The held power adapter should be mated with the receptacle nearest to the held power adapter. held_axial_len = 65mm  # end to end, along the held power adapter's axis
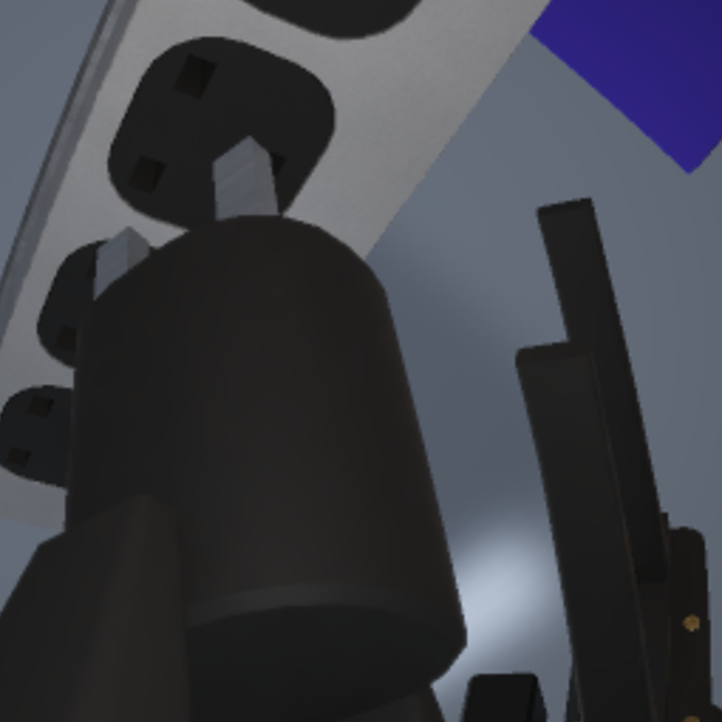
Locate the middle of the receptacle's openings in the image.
(219, 145)
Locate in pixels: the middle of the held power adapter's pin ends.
(224, 238)
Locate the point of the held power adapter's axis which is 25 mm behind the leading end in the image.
(235, 371)
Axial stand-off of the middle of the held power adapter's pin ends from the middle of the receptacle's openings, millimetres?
32.1 mm
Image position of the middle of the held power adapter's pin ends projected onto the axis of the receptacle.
(220, 266)
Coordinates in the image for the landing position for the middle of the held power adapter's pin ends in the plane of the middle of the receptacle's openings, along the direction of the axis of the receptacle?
(222, 120)
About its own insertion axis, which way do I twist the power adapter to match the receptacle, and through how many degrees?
Counterclockwise, through 25 degrees.
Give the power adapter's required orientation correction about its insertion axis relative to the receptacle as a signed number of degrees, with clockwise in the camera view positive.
-25°
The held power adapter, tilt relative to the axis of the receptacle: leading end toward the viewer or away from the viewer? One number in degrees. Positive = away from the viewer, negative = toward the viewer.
-1
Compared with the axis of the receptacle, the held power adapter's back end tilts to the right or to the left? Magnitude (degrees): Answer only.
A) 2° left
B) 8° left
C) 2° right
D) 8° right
C
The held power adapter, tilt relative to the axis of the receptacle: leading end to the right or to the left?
Left
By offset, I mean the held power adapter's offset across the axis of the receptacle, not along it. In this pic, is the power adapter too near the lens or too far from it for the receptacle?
Too near
